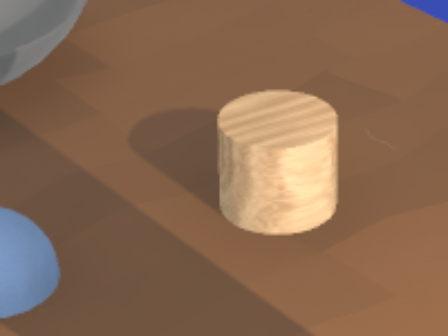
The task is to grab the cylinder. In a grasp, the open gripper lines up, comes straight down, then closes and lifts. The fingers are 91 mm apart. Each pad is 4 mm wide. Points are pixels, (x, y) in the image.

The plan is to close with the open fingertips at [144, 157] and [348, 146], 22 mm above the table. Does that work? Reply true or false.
true
